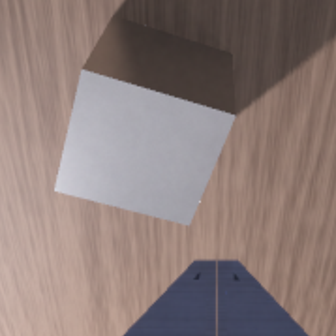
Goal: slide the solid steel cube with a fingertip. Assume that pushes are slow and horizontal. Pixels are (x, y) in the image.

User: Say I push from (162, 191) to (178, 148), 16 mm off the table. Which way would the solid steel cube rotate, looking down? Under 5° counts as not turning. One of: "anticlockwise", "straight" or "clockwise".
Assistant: anticlockwise
